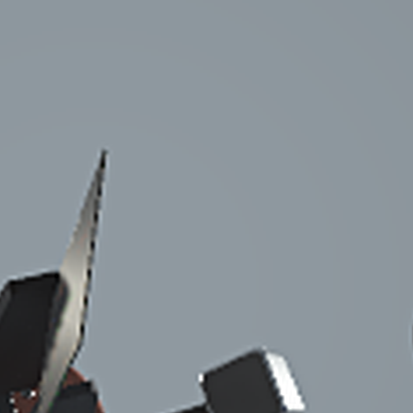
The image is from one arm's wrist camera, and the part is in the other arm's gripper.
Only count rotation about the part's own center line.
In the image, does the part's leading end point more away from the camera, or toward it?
Toward

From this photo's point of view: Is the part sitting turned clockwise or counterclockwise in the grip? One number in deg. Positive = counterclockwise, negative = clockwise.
-24.7
